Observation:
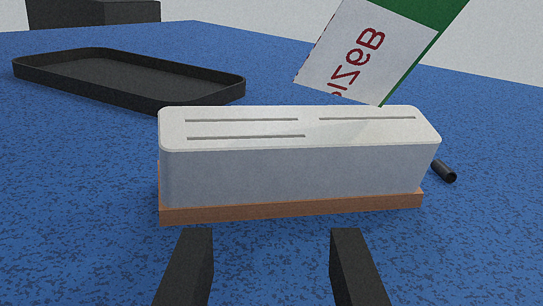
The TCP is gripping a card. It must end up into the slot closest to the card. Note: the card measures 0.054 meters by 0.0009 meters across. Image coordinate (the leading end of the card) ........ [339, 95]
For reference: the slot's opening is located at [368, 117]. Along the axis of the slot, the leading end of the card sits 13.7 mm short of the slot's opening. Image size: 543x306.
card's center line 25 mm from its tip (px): [368, 54]
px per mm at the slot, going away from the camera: 1.0
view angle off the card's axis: 64 degrees
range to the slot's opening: 22.8 cm
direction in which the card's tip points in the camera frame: [-0.45, 0.66, 0.61]
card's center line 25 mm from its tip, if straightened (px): [352, 48]

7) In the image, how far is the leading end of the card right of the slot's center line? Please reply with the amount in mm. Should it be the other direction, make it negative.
-17.5

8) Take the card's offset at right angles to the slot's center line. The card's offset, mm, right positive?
-17.5 mm

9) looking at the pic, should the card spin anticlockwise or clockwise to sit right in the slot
clockwise

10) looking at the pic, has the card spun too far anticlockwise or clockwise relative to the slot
anticlockwise

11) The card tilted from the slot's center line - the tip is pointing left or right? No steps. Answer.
left

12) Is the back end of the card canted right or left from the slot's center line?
right

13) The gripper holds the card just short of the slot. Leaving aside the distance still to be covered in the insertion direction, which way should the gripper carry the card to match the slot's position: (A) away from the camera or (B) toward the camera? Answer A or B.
A

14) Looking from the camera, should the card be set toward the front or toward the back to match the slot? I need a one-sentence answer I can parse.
It should be set toward the back.
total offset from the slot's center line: 20.3 mm
